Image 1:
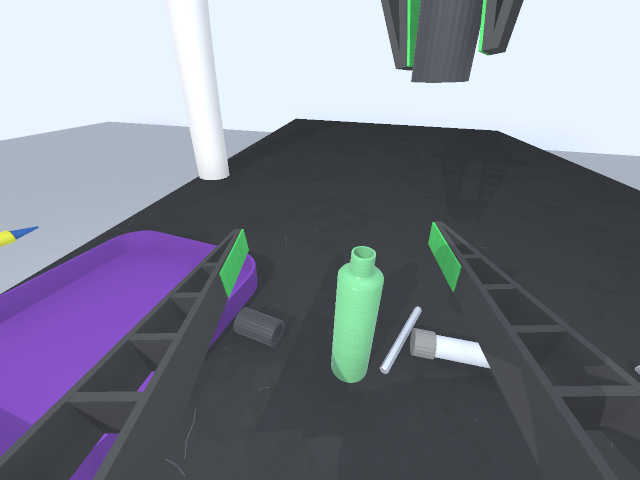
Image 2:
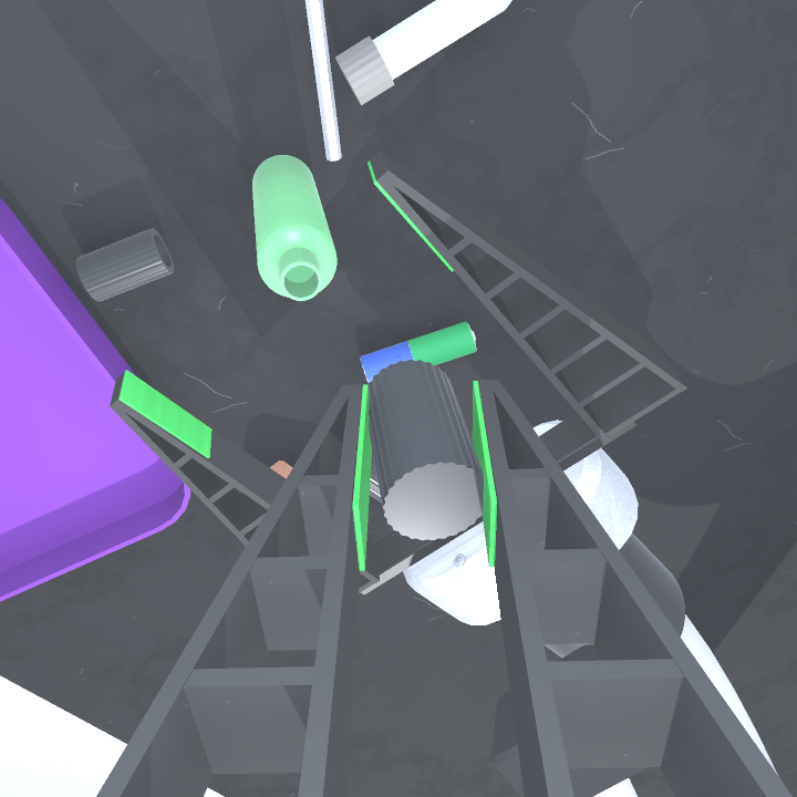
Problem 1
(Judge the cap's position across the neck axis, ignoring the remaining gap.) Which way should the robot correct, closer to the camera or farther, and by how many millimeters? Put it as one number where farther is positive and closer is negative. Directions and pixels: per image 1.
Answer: +1.1 mm

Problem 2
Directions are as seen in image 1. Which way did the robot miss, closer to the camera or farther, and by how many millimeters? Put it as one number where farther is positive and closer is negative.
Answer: -1.1 mm

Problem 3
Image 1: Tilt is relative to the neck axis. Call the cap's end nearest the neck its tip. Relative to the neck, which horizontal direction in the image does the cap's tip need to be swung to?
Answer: Left

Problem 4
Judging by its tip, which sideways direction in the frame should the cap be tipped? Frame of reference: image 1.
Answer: Left

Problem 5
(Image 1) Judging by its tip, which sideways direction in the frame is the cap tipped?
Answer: Right

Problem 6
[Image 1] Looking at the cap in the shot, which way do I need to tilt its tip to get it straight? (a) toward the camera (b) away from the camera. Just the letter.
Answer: a

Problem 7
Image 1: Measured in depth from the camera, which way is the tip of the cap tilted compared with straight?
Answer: Away from the camera

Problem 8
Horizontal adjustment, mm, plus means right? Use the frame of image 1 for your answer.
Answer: -17.4 mm
